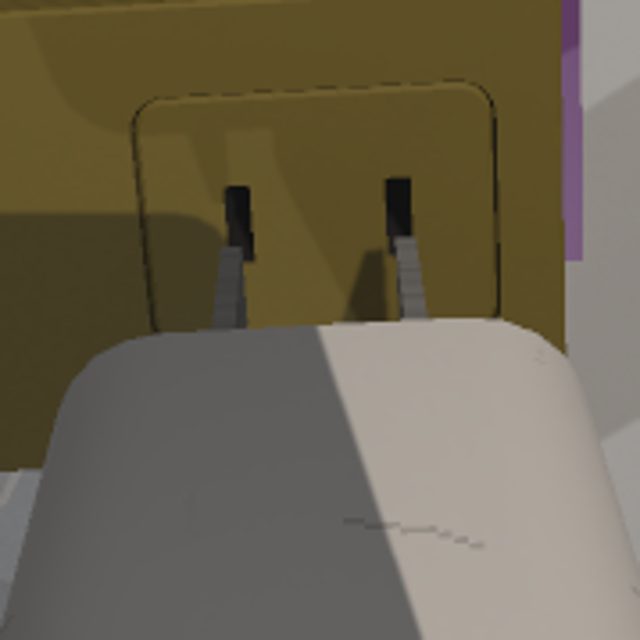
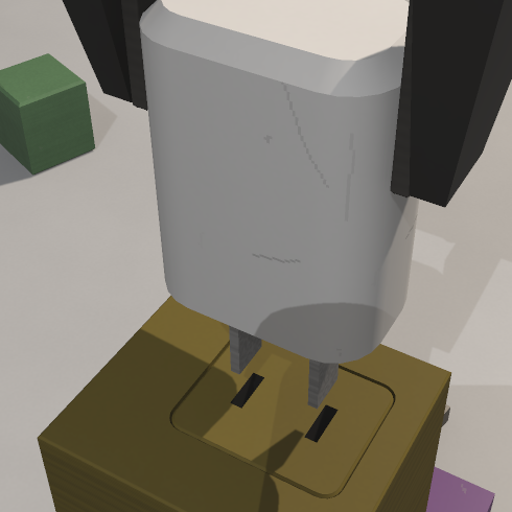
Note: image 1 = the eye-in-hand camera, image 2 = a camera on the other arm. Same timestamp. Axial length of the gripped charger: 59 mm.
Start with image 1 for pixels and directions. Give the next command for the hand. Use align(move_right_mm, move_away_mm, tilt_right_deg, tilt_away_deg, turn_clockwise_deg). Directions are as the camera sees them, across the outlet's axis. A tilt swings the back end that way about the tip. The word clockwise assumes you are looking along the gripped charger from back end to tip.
align(0.0, -0.1, 0, 0, 0)
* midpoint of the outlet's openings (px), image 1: (319, 220)
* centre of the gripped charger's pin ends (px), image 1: (320, 276)
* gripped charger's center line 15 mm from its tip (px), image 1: (323, 429)
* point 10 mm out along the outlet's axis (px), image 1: (320, 302)
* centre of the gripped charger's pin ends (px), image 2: (284, 376)
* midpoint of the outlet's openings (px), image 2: (283, 406)
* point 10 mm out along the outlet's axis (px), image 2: (284, 361)
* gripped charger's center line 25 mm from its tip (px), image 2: (285, 247)
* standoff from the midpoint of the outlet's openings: 6.9 mm
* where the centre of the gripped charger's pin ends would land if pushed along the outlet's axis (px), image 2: (283, 407)
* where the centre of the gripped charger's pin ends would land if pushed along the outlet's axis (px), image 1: (319, 222)
